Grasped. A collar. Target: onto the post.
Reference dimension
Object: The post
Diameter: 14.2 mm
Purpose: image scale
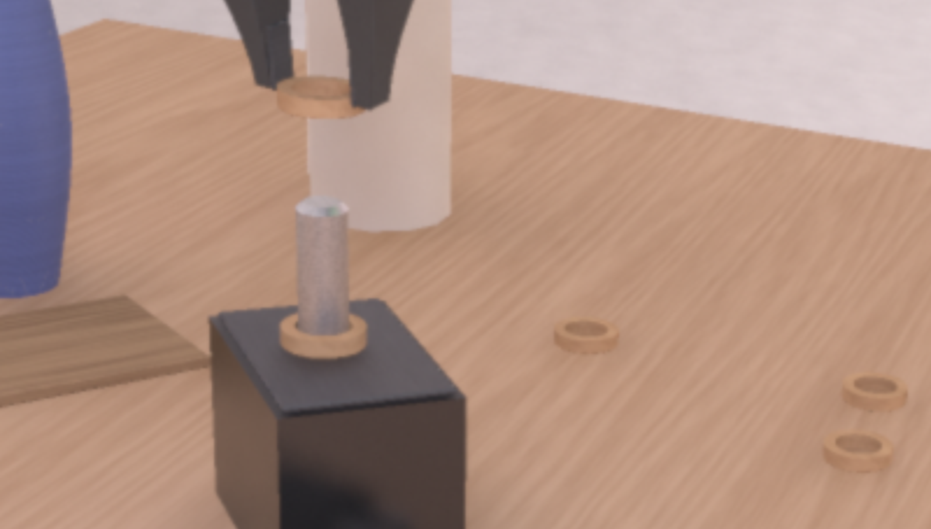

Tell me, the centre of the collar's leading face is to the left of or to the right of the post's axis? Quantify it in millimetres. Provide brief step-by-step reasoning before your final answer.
Lower end at (322, 107), post at (321, 201)
Gap along the axis ≈ 27.1 mm
Pushed straight on, it lands at (324, 201)
Its miss has a component of 2.3 px right
Scale that way ≈ 3.73 px/mm
Offset = 2.3 / 3.73 = 0.6 mm
Answer: 0.6 mm right
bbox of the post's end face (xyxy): [302, 195, 340, 207]
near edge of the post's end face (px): (321, 207)
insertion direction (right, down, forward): [-0.10, 0.90, 0.42]
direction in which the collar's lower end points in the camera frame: [-0.11, 0.90, 0.42]
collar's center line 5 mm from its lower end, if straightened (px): (322, 89)
